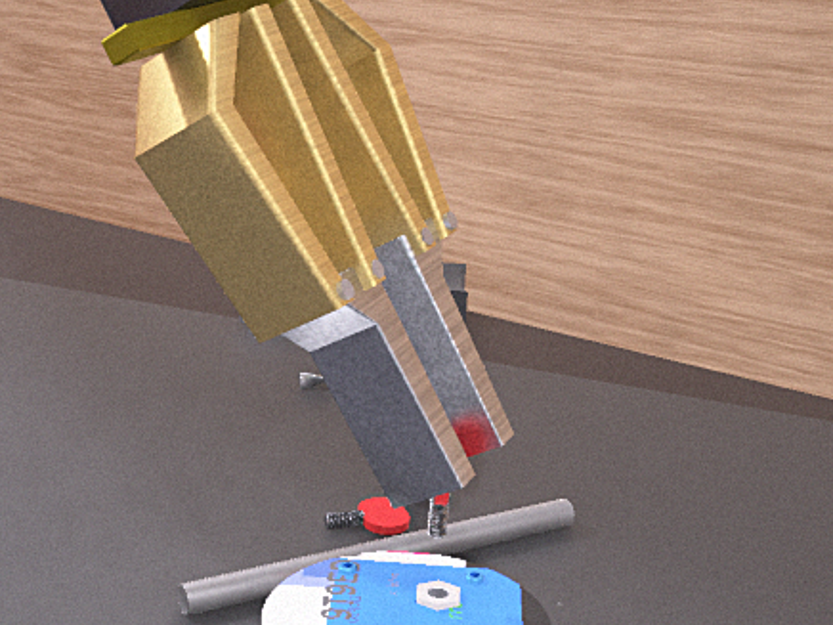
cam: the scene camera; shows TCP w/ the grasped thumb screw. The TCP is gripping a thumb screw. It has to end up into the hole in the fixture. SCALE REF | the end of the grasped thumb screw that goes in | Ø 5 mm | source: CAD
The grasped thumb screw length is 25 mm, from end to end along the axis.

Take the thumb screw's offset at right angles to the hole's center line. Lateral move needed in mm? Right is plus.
1.5 mm
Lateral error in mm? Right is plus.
-1.5 mm
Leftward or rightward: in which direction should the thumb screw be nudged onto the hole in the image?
Rightward
